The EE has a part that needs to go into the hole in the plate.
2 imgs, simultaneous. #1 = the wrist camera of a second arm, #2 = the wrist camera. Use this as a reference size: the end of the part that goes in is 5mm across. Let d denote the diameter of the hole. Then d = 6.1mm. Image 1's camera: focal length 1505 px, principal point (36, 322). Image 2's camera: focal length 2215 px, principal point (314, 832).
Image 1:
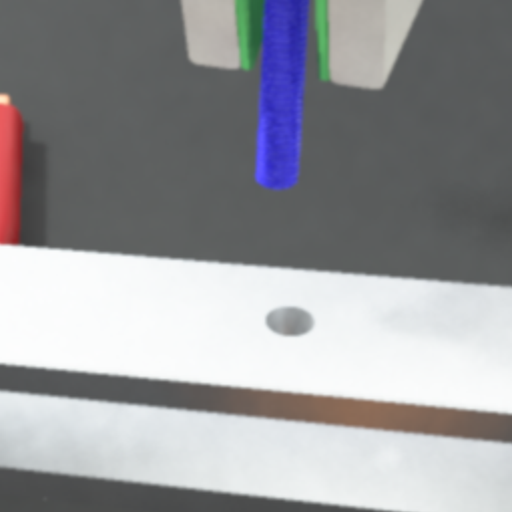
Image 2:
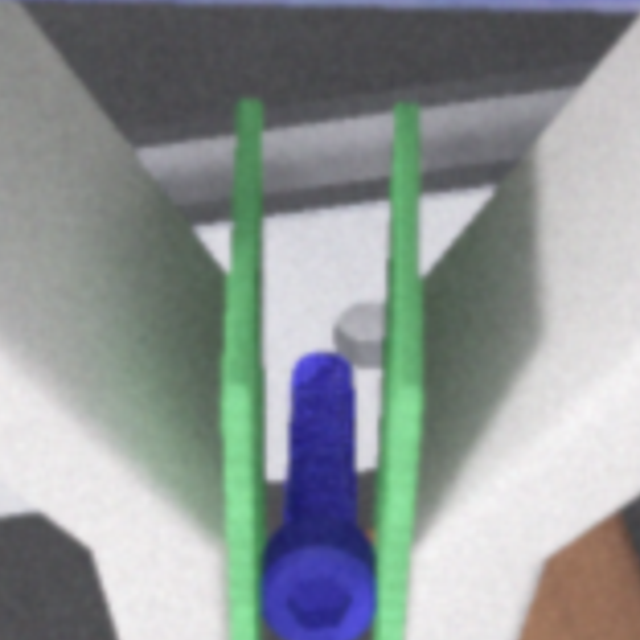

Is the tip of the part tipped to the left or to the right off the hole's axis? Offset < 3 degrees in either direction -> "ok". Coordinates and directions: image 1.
ok
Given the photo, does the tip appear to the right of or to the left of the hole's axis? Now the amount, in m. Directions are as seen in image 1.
left, 0.0026 m
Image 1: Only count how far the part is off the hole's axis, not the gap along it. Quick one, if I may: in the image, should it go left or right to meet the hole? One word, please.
right
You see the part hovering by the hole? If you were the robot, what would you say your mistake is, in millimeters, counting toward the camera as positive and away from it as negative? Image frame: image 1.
-5.7 mm
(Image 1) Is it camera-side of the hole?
No.
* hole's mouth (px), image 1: (289, 321)
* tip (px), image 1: (277, 178)
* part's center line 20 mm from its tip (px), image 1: (285, 26)
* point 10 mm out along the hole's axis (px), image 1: (294, 255)
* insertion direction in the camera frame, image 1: [0.05, 0.78, 0.62]
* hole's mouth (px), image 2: (369, 335)
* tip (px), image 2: (323, 378)
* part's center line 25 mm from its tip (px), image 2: (319, 561)
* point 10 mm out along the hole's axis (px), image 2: (370, 395)
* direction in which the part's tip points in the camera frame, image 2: [0.01, -0.64, 0.77]
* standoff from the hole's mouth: 0.0169 m
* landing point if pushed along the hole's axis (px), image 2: (325, 277)
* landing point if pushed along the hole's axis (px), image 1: (270, 291)
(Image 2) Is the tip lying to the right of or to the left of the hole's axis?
left
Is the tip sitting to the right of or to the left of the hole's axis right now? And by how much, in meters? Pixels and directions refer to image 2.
left, 0.0036 m
